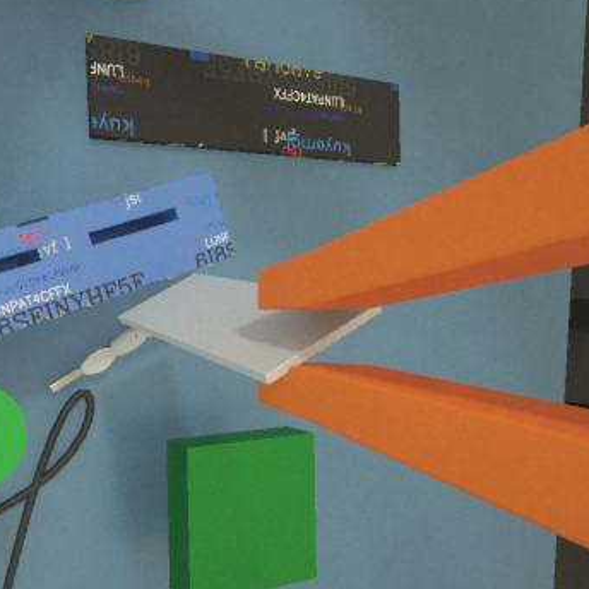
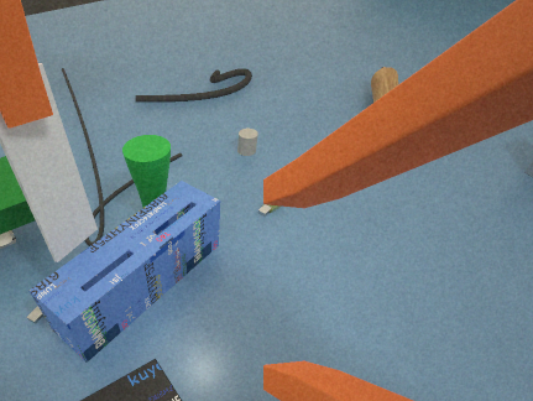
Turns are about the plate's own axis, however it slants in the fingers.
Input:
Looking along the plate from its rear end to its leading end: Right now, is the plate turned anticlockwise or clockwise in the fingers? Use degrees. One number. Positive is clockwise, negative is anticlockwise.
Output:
-29
